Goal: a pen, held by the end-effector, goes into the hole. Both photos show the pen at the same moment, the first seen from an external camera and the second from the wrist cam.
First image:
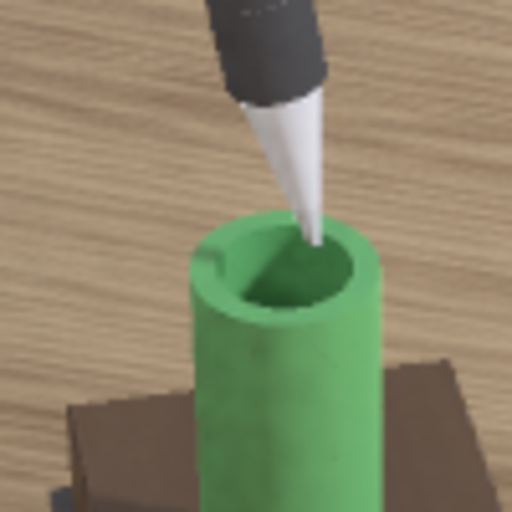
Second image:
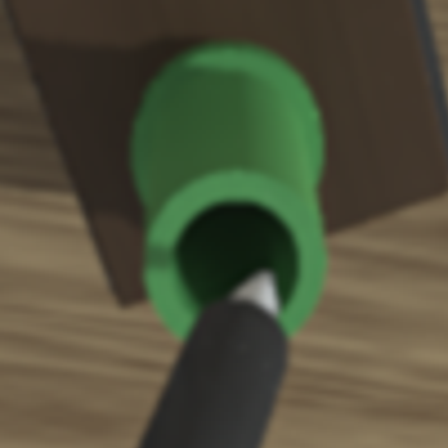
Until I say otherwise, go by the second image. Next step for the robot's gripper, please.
Swing the pen's back end 9.8 degrees right, pivoting on its leading end. Shift the pen 2.9 mm left. Then guide it straight in.
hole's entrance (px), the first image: [284, 267]
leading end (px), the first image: [314, 243]
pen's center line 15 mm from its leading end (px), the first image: [285, 115]
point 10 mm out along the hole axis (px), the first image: [282, 183]
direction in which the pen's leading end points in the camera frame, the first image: [0.12, 0.73, 0.67]
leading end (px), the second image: [265, 277]
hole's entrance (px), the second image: [235, 267]
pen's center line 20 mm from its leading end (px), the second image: [236, 353]
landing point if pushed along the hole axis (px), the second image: [264, 266]
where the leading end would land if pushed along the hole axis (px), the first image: [315, 269]
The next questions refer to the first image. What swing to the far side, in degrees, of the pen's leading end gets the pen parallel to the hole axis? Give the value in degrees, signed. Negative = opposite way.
+1.3
